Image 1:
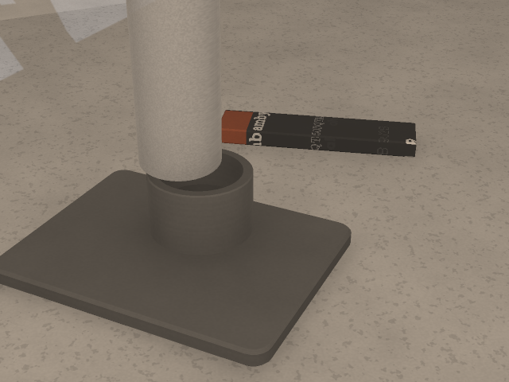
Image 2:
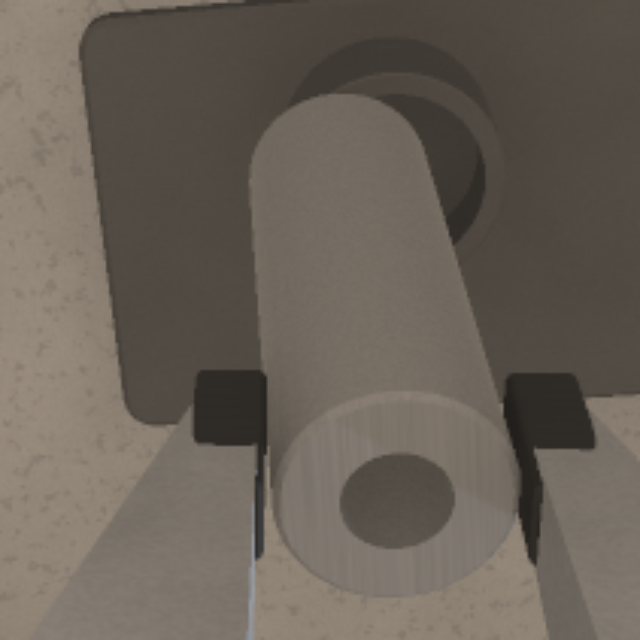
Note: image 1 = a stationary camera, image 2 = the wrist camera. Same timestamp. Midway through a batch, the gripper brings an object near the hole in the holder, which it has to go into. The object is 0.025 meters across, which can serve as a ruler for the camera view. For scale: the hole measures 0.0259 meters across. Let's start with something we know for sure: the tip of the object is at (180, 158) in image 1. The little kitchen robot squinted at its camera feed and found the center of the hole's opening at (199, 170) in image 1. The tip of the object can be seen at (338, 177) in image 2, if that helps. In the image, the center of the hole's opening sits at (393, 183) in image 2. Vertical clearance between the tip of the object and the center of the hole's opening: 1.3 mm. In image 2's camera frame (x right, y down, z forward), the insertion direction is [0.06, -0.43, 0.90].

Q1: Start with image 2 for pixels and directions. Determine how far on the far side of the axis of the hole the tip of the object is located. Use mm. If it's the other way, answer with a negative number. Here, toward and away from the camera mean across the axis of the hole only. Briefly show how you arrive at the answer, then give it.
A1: Image 2: tip at (338, 177), hole at (393, 183)
Image 1: tip at (180, 158), hole at (199, 170)
Let g be the gap along the axis, d the offset away from image 2's camera, and s the offset to the right in image 2
s ≈ -7.6 mm
In image 2 it looks -2.1 mm out along the axis: 0.33 g + 0.94 d + 0.04 s = -2.1
In image 1 it looks 3.7 mm out along the axis: 0.88 g - 0.42 d - 0.21 s = 3.7
Solving: g = 1.3 mm, d = -2.4 mm
Final answer: -2.4
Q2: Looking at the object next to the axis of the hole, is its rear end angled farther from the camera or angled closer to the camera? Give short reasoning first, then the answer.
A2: If it were straight, the object would be seen about 19° from end-on
It's seen about 24° from end-on
Its rear end leans 24 - 19 = 5° farther from the camera, so its tip points closer to the camera
Final answer: Farther
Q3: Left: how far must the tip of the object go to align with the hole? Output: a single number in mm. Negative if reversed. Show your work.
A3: Tip at (338, 177), hole at (393, 183)
Gap along the axis ≈ 1.3 mm
Pushed straight in, it lands at (337, 174)
Its miss has a component of 54.4 px left
Scale that way ≈ 7.12 px/mm
Offset = 54.4 / 7.12 = 7.6 mm
Final answer: -7.6
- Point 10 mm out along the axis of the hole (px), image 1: (199, 139)
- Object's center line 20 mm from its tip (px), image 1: (177, 99)
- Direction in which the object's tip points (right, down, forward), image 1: [-0.01, 0.82, 0.57]
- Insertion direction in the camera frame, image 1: [-0.01, 0.87, 0.49]
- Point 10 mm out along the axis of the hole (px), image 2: (397, 207)
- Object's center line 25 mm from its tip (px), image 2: (352, 255)
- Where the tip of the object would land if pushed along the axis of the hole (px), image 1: (180, 162)
